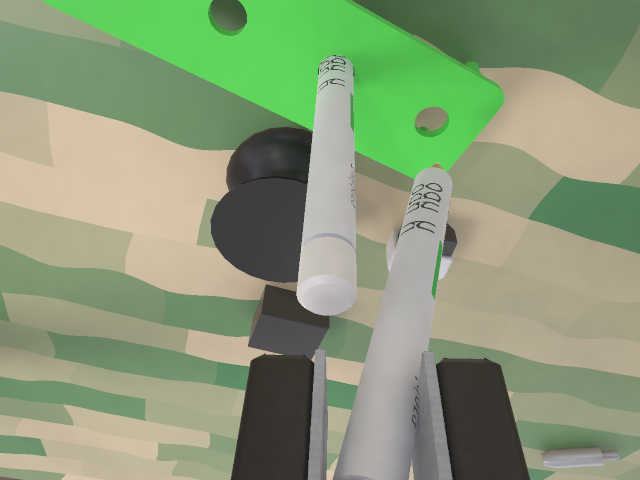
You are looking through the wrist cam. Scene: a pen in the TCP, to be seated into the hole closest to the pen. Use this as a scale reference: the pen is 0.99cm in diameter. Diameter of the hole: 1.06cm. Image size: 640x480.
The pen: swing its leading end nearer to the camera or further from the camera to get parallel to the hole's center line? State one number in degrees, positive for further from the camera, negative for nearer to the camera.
-11
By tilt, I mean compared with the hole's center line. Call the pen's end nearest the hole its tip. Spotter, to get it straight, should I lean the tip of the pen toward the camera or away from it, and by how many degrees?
Toward the camera, 11°
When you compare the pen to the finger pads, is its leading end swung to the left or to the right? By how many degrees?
13 degrees right
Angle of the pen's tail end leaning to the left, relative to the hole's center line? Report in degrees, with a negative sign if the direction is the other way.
+11
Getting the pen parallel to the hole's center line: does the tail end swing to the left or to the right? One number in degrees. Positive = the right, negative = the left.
+11
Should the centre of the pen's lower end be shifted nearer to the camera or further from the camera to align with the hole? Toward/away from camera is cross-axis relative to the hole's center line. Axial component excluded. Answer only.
nearer
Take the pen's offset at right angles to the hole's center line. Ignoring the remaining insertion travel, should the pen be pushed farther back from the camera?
No.
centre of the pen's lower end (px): (437, 163)
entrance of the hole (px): (431, 122)
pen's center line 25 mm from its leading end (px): (427, 208)
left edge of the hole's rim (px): (414, 126)
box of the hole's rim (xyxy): [414, 106, 449, 137]
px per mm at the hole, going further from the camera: 2.8
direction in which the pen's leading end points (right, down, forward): [0.27, -0.56, 0.78]
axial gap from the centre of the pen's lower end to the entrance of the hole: 0.0185 m
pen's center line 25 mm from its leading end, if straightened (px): (450, 220)
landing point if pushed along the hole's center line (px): (429, 129)
